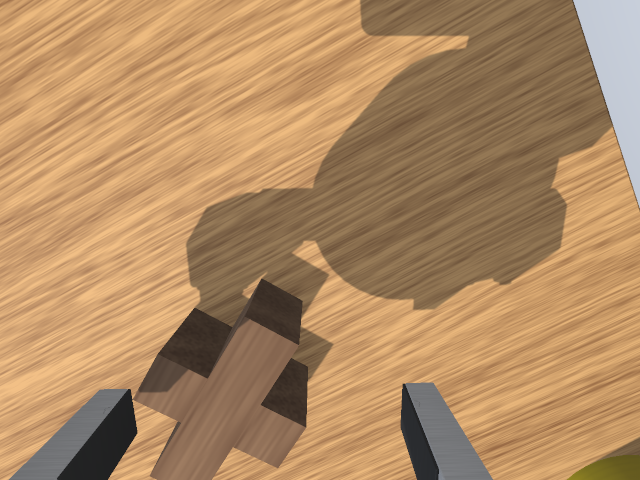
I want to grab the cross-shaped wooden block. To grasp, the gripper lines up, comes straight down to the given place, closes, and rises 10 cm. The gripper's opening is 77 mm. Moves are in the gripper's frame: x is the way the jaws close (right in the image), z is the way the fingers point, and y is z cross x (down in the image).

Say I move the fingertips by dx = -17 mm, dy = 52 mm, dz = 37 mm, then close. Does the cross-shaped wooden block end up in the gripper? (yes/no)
no
